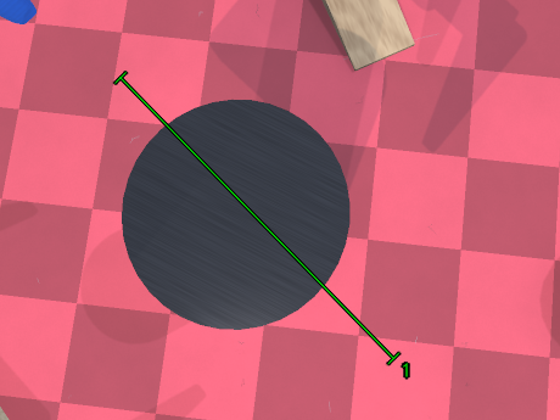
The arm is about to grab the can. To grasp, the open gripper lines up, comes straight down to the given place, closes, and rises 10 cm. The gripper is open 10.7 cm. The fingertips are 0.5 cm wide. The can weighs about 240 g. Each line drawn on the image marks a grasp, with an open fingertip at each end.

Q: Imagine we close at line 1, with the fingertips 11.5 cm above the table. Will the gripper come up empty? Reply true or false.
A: false
